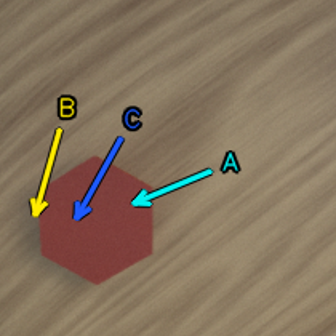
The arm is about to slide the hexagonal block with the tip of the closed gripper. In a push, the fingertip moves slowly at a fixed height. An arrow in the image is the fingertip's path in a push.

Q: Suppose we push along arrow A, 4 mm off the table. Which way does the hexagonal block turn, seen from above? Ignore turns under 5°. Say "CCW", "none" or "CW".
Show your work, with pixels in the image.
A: The push goes from (209, 171) to (134, 202).
In the image, it goes mostly left.
The center of mass is at (96, 220).
The push's line passes through the center of mass.
Pushing left, through the center of mass, slides it with almost no turn.
Answer: none
